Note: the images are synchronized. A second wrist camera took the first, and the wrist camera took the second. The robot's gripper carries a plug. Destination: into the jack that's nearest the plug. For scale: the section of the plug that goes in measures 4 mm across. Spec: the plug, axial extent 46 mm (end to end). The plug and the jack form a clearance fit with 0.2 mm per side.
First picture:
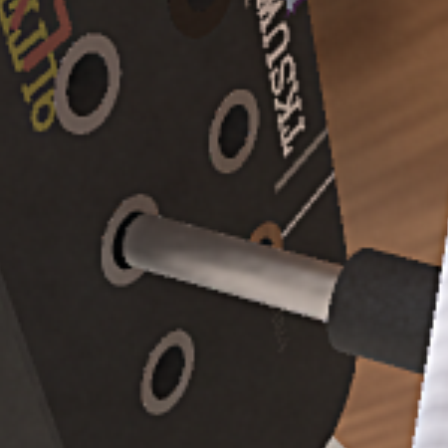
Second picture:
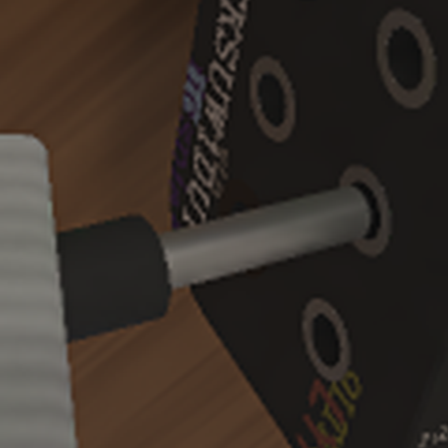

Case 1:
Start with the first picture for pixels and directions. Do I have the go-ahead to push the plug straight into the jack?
Yes. It's lined up and straight, so push it straight in.
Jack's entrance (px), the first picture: (131, 239)
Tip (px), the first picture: (134, 237)
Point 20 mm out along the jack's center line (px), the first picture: (377, 308)
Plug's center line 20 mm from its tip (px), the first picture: (380, 306)
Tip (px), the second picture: (360, 210)
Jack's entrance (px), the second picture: (364, 210)
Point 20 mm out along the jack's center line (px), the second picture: (122, 272)
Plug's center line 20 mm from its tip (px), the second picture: (119, 273)
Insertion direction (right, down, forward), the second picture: [0.94, -0.20, 0.26]
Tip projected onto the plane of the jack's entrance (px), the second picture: (362, 209)
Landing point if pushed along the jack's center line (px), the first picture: (132, 237)
